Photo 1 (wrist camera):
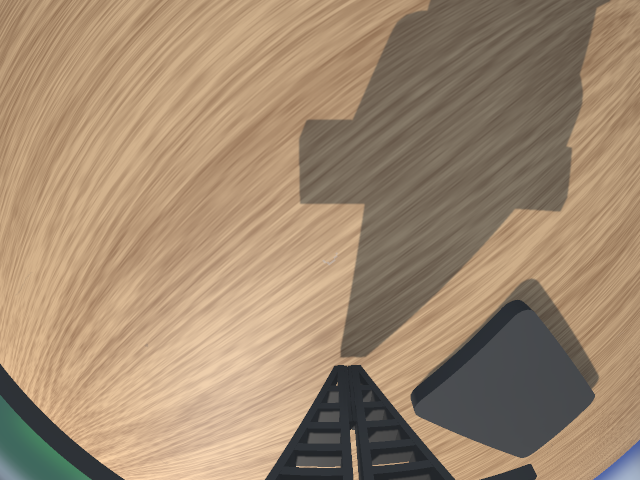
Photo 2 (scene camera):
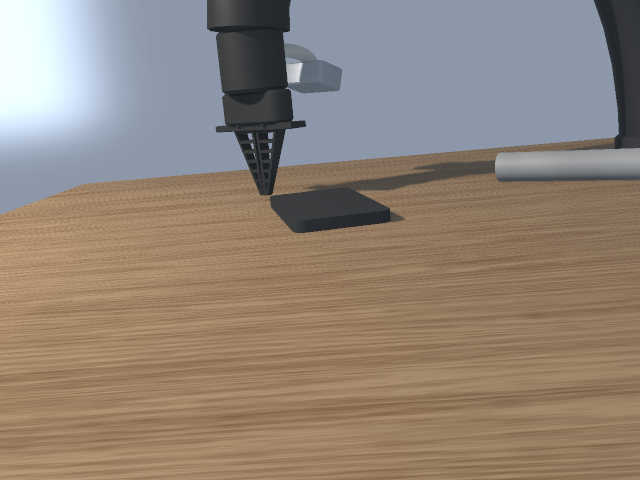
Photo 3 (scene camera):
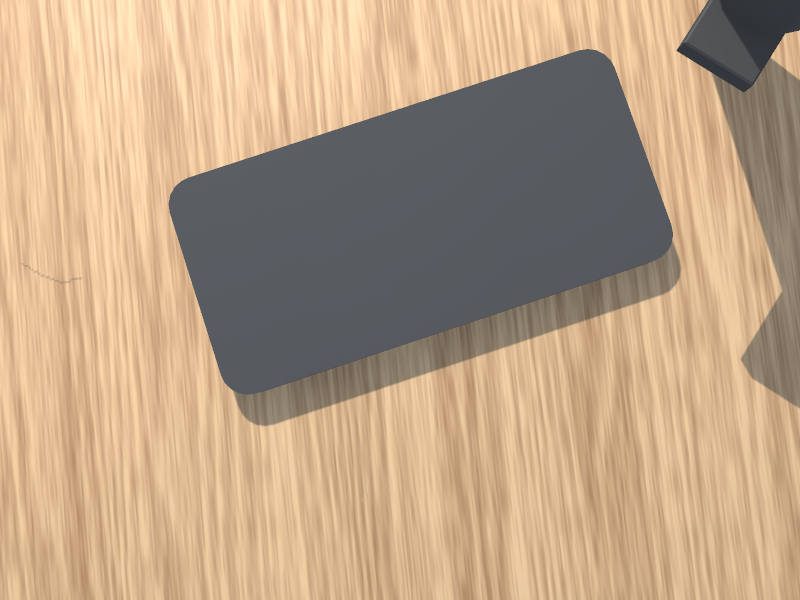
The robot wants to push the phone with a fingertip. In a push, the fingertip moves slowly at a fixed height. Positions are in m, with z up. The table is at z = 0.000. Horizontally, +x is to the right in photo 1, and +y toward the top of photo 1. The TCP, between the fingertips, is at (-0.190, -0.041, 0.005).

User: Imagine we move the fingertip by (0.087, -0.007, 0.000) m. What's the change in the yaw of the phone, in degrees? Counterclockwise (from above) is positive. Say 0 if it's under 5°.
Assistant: -14
